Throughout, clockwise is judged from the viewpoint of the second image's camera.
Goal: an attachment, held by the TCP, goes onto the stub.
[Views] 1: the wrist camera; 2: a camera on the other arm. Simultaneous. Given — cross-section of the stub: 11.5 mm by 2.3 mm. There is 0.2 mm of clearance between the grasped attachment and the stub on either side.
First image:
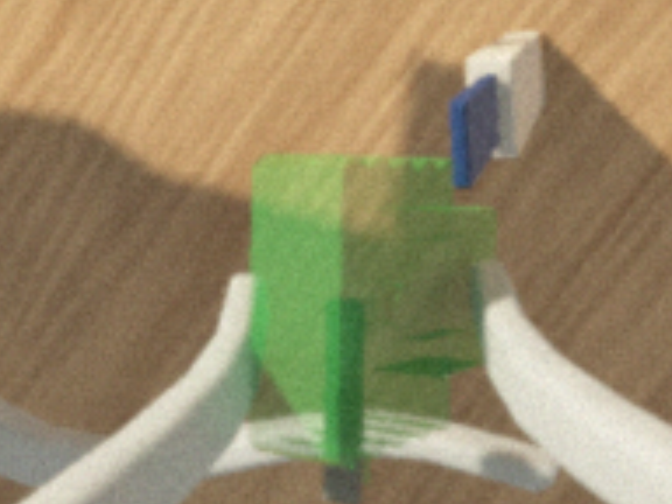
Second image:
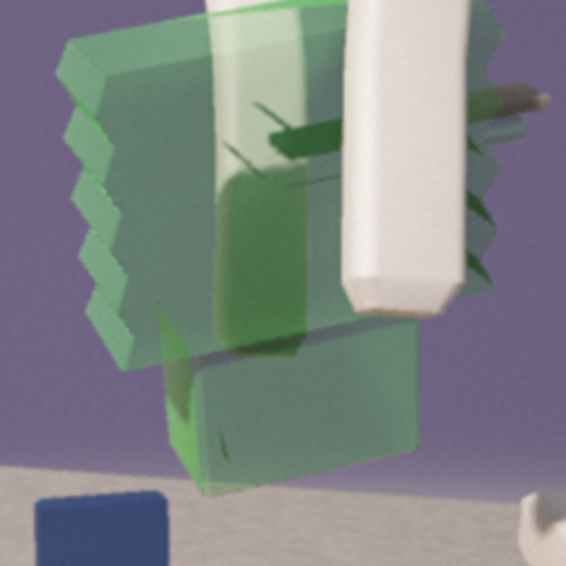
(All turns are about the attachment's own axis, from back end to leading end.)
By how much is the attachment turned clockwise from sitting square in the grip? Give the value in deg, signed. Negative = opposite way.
5

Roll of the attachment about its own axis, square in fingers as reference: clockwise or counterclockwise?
Clockwise
